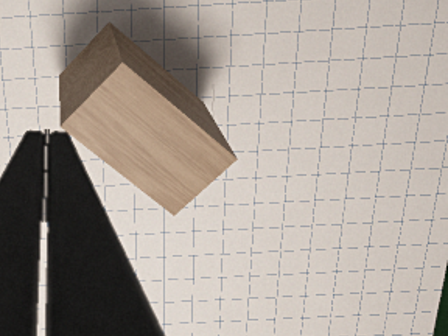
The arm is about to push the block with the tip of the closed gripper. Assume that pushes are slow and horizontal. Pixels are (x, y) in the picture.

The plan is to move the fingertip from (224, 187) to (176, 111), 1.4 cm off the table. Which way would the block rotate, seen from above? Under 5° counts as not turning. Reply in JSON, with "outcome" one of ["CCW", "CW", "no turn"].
{"outcome": "CCW"}
